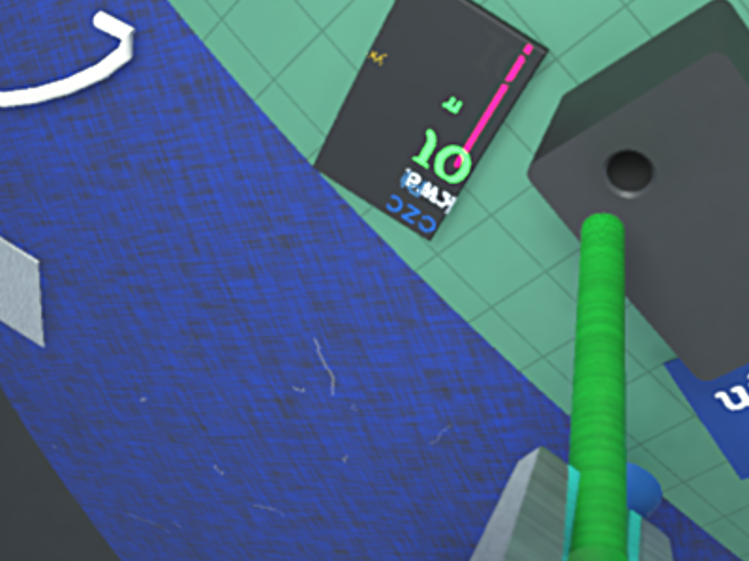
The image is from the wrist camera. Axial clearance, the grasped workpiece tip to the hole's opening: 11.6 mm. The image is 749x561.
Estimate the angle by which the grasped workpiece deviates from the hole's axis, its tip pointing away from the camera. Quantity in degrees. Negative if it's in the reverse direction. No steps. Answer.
-4.7
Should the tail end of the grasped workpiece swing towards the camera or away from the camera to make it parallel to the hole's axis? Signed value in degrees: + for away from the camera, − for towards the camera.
-4.7
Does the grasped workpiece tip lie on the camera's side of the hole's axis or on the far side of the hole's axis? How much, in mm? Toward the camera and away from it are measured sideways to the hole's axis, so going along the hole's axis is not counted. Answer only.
Far side, 7.3 mm
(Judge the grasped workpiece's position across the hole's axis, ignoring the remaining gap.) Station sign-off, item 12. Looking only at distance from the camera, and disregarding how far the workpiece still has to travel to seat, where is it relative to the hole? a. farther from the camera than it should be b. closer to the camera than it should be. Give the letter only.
a
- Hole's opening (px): (628, 173)
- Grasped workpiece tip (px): (603, 230)
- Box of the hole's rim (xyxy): [605, 153, 652, 194]
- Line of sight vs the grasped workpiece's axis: 38.0 degrees
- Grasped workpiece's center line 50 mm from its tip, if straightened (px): (557, 405)
